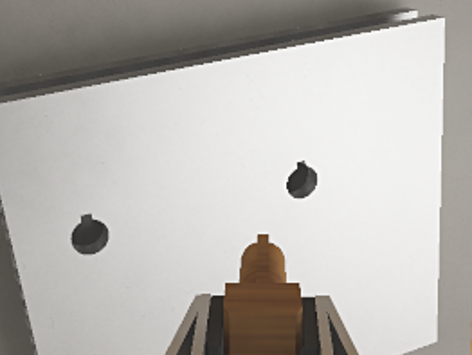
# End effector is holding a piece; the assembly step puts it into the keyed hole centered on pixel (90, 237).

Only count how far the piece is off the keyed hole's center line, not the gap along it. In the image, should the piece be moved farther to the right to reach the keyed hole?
No
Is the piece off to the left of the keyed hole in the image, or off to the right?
It's off to the right.
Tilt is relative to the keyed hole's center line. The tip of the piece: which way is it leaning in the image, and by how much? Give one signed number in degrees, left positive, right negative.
-25°
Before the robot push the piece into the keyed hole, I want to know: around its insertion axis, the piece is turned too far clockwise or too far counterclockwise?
Too far clockwise
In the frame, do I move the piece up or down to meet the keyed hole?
down
